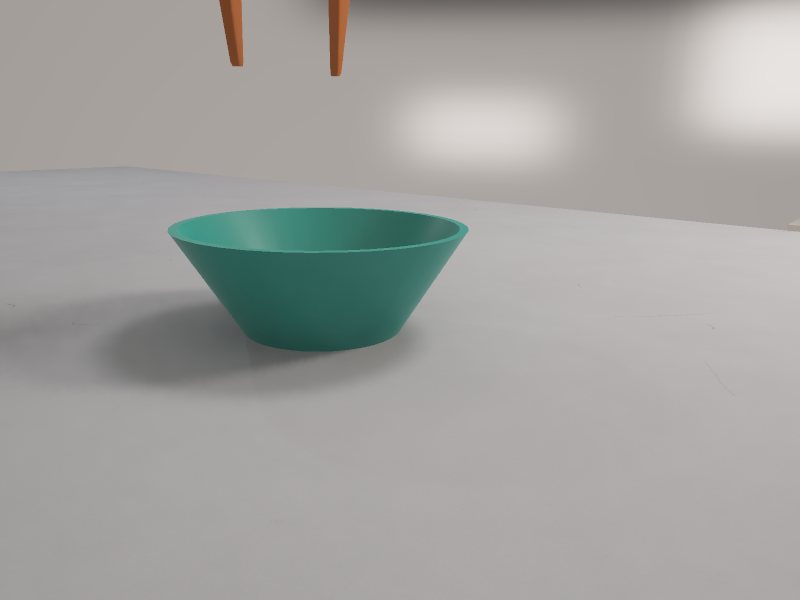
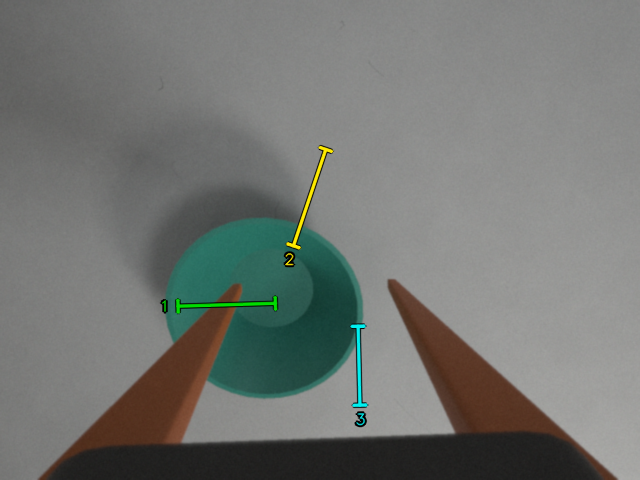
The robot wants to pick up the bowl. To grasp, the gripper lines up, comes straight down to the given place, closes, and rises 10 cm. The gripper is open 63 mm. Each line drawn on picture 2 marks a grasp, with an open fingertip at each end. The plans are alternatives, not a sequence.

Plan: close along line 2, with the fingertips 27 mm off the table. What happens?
It swings in the fingers, since they grip too far from its center of mass.

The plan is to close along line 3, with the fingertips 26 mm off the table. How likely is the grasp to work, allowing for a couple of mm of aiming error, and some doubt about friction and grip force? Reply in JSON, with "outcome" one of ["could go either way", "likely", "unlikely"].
{"outcome": "unlikely"}
